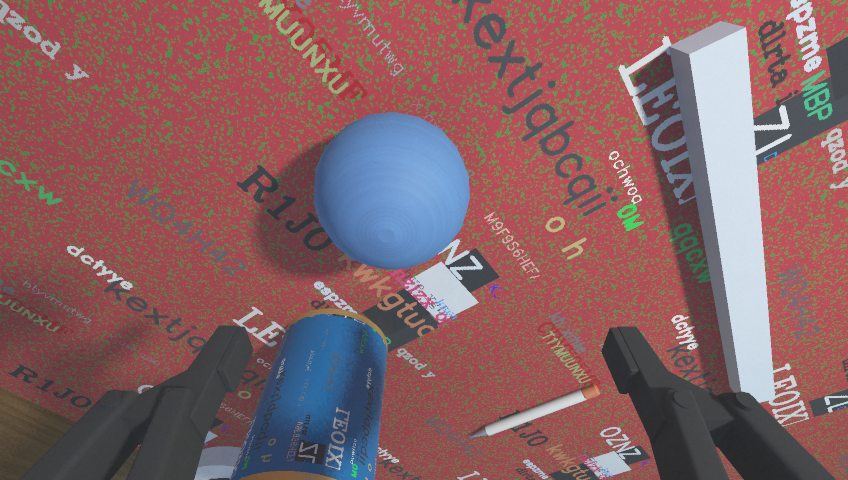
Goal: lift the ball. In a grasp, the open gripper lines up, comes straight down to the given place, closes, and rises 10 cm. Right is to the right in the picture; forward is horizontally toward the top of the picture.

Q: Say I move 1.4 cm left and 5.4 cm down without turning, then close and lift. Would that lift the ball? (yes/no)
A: no

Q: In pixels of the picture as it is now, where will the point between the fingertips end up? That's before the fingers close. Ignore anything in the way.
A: (392, 238)

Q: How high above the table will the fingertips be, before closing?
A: 5.8 cm

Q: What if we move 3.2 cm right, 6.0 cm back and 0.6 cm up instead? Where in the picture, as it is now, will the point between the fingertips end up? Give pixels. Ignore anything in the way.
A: (510, 456)

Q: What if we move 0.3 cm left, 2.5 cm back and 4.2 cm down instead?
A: (420, 303)

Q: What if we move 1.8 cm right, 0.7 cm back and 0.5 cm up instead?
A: (484, 368)

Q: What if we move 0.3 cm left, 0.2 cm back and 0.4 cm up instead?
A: (416, 353)

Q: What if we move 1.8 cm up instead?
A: (426, 390)

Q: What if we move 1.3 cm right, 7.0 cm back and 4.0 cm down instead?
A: (452, 372)
